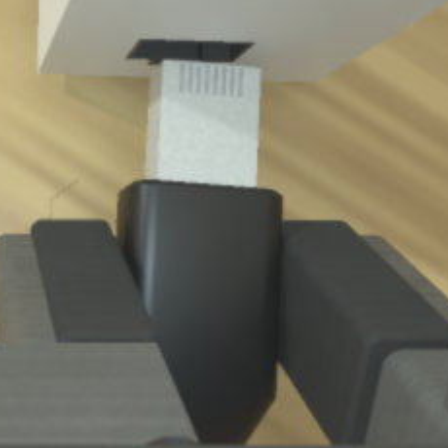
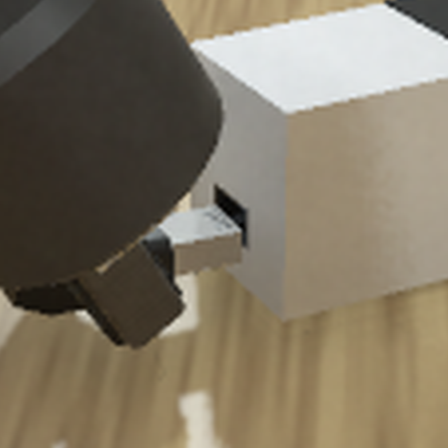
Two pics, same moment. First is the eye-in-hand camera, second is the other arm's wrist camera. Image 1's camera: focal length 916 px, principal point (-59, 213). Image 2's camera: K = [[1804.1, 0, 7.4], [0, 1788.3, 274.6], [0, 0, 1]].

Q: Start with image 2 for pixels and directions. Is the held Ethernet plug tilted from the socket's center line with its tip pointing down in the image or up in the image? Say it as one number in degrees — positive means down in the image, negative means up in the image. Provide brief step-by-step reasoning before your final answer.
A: Tip at (229, 233)
10 mm back along its center line: (180, 243)
If it were straight, that would be at (181, 245)
The difference has a component of 2.0 px up in the image
At about 5.32 px/mm, that's 2.0 / 5.32 = 0.4 mm
Its tail end leans asin(0.4 / 10) = 2° that way, so its tip points down in the image
So: 2
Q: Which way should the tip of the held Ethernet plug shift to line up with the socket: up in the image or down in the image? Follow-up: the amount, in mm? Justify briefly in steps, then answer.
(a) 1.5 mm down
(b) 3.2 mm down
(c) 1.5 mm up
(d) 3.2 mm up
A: Tip at (229, 233), socket at (230, 215)
Gap along the axis ≈ 1.6 mm
Pushed straight in, it lands at (237, 231)
Its miss has a component of 16.7 px down in the image
Scale that way ≈ 5.26 px/mm
Offset = 16.7 / 5.26 = 3.2 mm
So: d
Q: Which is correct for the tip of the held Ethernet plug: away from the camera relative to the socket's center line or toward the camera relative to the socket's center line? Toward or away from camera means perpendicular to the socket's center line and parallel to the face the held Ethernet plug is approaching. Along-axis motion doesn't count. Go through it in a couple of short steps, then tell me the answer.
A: Image 2: tip at (229, 233), socket at (230, 215)
Image 1: tip at (203, 69), socket at (187, 50)
Let g be the gap along the axis, d the offset away from image 2's camera, and s the offset downward in image 2
s ≈ 3.2 mm
In image 2 it looks 1.0 mm out along the axis: 0.91 g + 0.42 d = 1.0
In image 1 it looks 1.9 mm across the axis (right is positive): -0.97 d + 0.26 s = 1.9
Solving: g = 1.6 mm, d = -1.1 mm
So: toward
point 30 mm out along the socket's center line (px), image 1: (187, 301)
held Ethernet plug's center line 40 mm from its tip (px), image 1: (188, 401)
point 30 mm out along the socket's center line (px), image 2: (85, 250)
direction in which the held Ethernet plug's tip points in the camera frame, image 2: [0.95, -0.19, 0.26]
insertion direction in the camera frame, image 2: [0.93, -0.23, 0.30]
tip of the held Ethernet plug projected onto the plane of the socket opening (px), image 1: (203, 56)
